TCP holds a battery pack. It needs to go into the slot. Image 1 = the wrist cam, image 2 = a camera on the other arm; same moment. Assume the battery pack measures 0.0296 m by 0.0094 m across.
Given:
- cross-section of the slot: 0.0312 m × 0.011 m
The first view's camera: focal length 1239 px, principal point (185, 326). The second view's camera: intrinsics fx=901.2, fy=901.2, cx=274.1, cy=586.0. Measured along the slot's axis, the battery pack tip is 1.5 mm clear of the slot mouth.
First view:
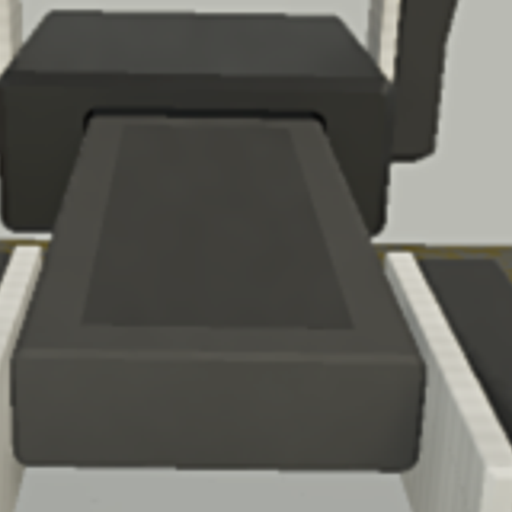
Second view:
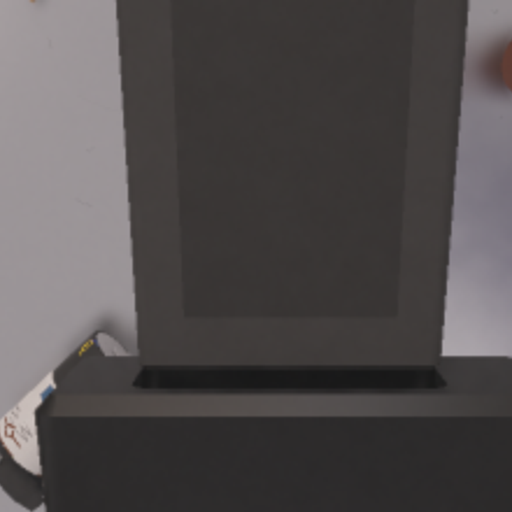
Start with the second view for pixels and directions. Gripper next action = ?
It's lined up and straight, so slide it straight in.
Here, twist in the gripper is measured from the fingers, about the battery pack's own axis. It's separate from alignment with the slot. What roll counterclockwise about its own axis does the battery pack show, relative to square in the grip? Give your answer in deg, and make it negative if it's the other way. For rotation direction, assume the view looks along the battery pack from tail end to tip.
0
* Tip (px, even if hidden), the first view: (204, 153)
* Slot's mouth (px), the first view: (204, 151)
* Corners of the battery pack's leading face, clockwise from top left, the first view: (92, 119), (318, 123), (314, 187), (92, 184)
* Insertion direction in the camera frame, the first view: [0.00, -0.38, 0.93]
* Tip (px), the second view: (289, 361)
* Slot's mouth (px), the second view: (289, 376)
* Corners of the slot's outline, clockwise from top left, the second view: (143, 365), (433, 365), (451, 388), (128, 388)
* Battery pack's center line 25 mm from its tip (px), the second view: (291, 79)
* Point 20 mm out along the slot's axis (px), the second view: (290, 160)
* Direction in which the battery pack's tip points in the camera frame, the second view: [0.00, 0.90, 0.43]
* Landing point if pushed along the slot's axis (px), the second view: (289, 376)
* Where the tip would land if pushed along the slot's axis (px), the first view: (204, 151)
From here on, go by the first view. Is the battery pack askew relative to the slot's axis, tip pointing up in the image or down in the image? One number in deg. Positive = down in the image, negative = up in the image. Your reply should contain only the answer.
0
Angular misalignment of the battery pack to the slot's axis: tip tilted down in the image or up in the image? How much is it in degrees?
0 degrees
